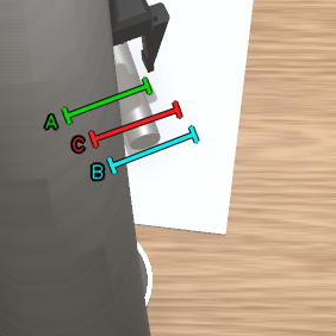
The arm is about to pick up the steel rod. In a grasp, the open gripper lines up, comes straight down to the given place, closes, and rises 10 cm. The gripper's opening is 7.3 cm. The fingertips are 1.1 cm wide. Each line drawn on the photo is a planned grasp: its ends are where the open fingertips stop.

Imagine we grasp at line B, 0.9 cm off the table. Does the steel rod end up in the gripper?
No
